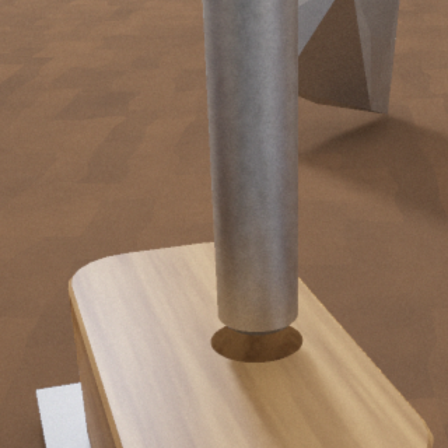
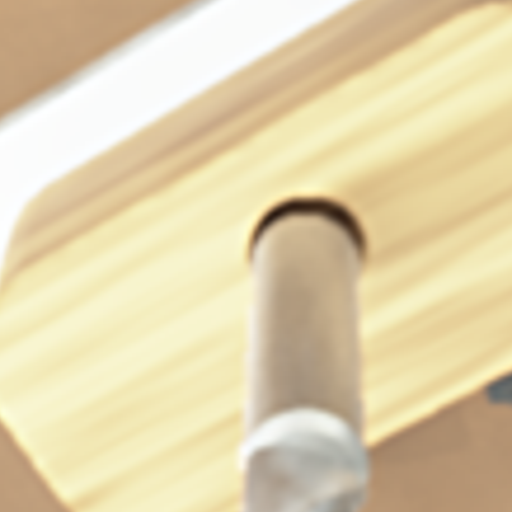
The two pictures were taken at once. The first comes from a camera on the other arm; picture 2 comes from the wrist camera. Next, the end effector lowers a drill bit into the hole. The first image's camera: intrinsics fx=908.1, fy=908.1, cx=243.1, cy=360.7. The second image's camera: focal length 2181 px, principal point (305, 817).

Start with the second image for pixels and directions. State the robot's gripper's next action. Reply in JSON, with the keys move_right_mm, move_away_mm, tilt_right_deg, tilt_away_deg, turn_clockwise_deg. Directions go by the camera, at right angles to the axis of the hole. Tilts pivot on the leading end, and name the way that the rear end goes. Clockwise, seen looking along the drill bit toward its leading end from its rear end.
{"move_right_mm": 0.3, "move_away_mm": 0.2, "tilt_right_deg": 0, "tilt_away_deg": 0, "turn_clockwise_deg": 0}
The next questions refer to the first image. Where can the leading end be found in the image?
(258, 320)
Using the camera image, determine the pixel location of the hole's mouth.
(256, 340)
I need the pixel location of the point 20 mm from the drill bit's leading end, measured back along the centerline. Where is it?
(254, 188)
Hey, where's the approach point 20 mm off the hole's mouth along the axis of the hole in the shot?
(253, 210)
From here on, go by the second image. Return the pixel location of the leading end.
(305, 262)
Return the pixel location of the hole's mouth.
(307, 253)
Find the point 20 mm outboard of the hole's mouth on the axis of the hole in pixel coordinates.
(307, 326)
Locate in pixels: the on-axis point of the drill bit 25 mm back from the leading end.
(305, 358)
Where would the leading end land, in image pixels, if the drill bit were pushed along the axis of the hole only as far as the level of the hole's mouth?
(305, 251)
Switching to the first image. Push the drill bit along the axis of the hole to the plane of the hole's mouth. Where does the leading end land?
(258, 339)
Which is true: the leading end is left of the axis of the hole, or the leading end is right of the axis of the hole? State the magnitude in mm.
0.3 mm right
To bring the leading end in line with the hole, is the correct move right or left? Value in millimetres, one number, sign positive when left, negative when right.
0.3
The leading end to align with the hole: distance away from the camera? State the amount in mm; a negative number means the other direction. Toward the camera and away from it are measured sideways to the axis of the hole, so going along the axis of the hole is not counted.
-0.2
